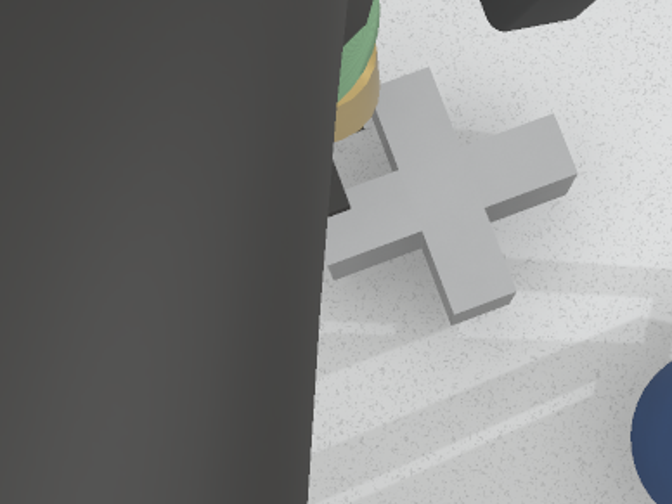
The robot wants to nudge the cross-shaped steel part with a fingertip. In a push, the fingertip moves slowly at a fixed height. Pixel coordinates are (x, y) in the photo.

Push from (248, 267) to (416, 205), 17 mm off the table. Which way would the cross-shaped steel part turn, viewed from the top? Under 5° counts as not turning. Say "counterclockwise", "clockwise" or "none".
none
